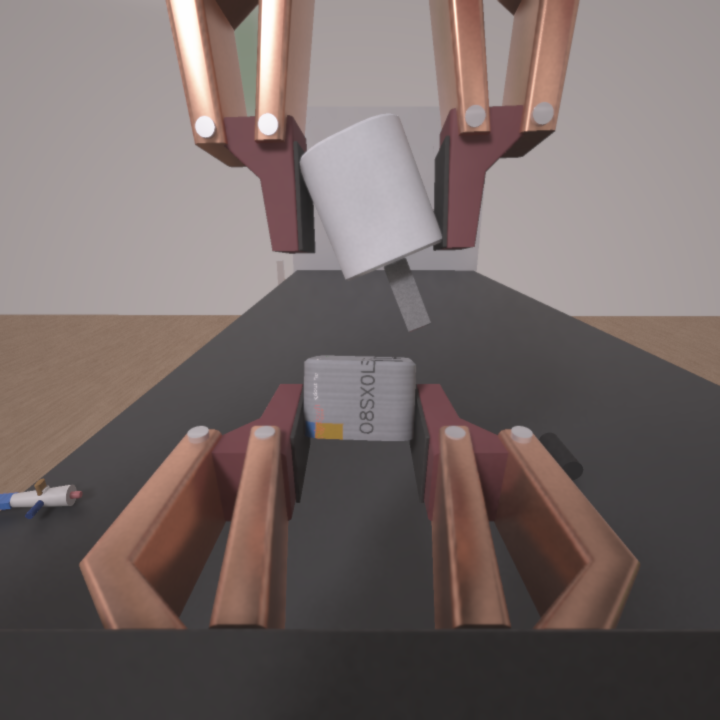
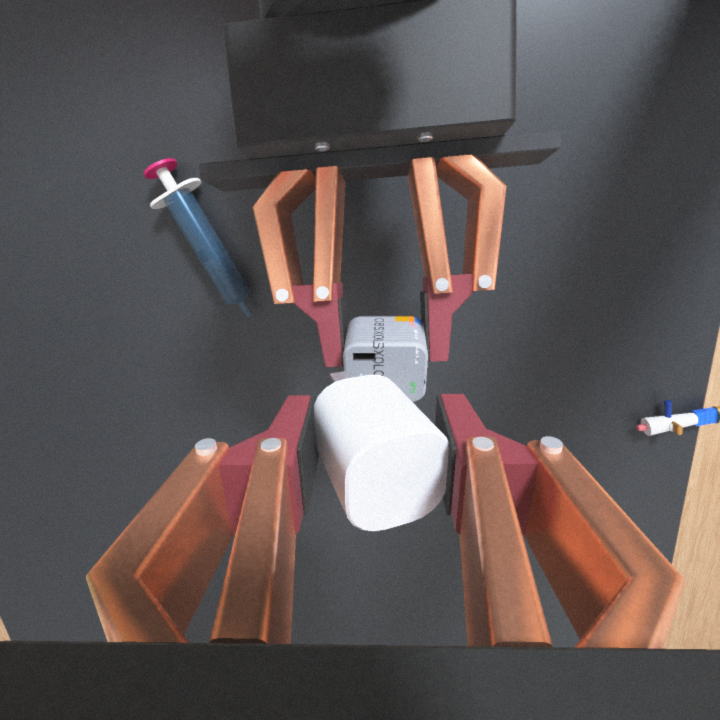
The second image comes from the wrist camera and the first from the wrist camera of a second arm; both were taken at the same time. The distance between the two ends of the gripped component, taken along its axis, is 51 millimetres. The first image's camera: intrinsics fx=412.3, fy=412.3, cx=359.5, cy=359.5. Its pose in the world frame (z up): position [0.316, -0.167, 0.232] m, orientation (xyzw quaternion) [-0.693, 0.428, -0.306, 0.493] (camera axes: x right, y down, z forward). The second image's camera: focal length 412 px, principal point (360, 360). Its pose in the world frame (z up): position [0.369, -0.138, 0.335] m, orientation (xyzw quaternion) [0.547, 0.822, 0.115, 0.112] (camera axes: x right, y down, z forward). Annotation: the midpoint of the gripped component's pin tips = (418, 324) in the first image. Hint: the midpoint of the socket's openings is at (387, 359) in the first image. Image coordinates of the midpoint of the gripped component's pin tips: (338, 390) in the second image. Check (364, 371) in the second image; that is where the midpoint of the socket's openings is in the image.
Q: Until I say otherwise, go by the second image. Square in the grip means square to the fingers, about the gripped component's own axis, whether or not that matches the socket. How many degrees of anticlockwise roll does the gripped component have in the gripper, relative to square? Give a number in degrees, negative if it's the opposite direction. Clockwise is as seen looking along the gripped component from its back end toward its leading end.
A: -1
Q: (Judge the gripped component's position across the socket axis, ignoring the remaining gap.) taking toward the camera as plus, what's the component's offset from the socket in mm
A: -2.1 mm
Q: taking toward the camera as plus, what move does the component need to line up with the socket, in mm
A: +2.1 mm
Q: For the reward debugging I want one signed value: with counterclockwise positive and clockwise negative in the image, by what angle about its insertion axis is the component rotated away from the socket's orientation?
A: -3°
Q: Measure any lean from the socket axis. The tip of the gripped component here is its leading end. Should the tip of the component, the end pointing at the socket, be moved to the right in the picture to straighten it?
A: Yes
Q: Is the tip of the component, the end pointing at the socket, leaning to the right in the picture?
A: No
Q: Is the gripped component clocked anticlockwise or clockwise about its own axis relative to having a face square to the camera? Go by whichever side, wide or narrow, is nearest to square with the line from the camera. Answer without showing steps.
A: Clockwise
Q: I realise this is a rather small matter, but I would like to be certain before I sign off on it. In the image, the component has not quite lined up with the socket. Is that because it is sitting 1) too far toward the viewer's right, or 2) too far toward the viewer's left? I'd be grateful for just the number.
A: 2
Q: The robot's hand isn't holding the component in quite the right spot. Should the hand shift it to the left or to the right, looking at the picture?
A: It should shift it to the right.
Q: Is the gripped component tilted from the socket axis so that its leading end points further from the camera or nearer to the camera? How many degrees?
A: 13° further
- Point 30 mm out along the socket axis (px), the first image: (390, 252)
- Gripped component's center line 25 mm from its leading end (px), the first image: (385, 240)
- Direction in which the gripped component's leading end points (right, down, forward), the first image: [0.38, 0.90, 0.19]
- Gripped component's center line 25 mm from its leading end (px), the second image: (363, 427)
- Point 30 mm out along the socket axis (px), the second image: (360, 428)
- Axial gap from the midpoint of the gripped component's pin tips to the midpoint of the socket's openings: 10.1 mm
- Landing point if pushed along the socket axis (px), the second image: (341, 373)
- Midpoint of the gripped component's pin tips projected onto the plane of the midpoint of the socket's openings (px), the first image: (417, 360)
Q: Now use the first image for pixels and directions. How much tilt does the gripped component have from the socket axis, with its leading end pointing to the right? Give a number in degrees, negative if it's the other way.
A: 23
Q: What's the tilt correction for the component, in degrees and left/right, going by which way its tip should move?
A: 23° left
